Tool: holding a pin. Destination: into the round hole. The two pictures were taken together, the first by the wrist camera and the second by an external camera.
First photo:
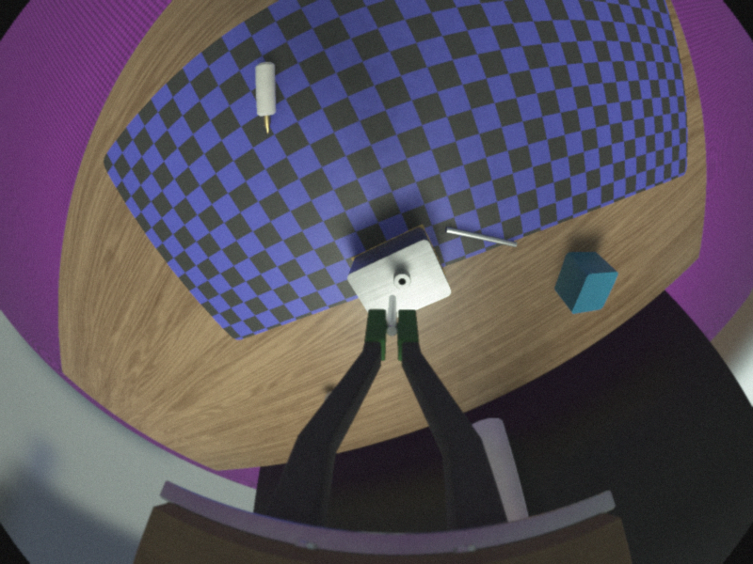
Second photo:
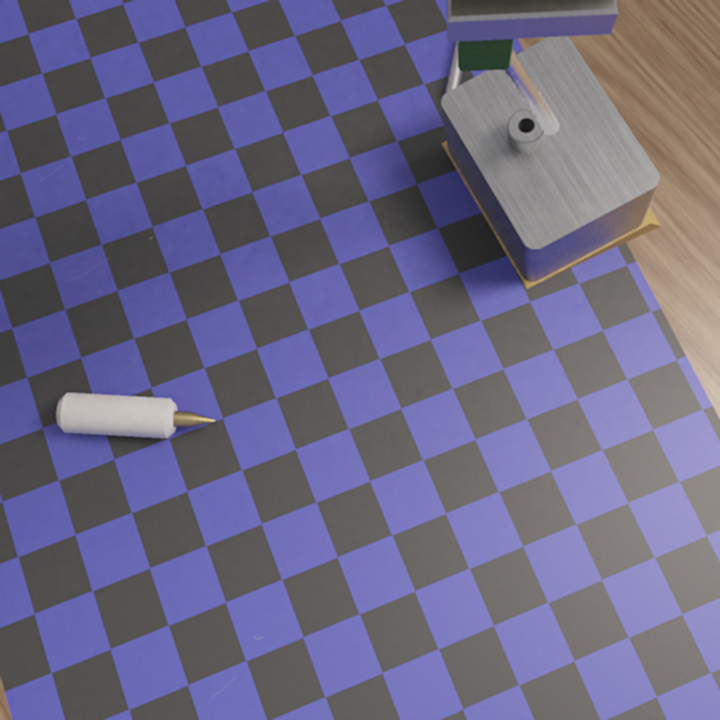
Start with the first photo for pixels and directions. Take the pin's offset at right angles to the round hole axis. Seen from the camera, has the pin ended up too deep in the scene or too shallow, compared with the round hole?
Too deep

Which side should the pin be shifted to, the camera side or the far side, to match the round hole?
The camera side, 7.1 mm.

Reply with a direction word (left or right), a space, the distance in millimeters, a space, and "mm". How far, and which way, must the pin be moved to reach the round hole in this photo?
right 6.9 mm

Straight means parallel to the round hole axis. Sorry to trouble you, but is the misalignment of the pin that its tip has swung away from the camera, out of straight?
Yes
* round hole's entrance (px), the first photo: x=402, y=281
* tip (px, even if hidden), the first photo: x=392, y=298
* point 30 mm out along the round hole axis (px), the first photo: x=403, y=303
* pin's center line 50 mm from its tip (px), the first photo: x=392, y=318
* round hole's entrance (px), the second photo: x=526, y=125
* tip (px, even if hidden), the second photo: x=551, y=128
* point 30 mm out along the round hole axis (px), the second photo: x=528, y=78
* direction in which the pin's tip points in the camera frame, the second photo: [0.45, 0.19, 0.87]
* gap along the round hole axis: 10.3 mm
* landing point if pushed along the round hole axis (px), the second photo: x=550, y=142
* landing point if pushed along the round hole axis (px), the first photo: x=392, y=291

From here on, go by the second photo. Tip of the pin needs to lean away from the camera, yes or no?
No

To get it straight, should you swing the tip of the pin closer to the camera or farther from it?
closer
